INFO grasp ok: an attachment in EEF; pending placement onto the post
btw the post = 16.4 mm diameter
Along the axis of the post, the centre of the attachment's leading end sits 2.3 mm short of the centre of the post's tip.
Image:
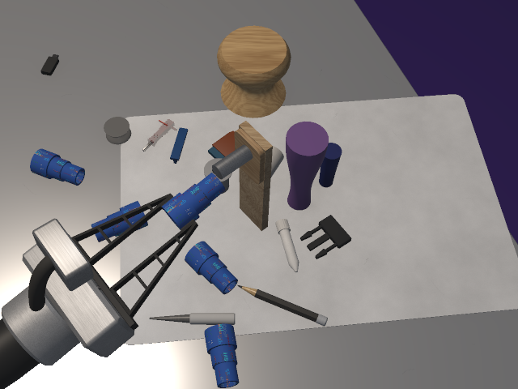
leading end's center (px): [218, 181]
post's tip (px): [217, 172]
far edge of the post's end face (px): [214, 173]
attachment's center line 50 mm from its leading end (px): [178, 213]
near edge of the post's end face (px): [219, 170]
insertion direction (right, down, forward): [0.76, -0.54, 0.35]
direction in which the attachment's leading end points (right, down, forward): [0.76, -0.63, 0.17]
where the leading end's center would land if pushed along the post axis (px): [220, 180]
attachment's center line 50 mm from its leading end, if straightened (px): [177, 209]
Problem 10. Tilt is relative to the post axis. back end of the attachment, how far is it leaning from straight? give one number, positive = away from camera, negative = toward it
+10.4°
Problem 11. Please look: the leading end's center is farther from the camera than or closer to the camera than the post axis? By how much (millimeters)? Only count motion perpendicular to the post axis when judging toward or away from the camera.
Hard to tell from this view: probably between 6.0 mm closer and 7.0 mm farther. A closer look or another angle would help.
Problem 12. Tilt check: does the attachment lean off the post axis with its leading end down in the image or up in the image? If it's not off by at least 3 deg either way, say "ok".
up
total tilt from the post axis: 11.4 deg
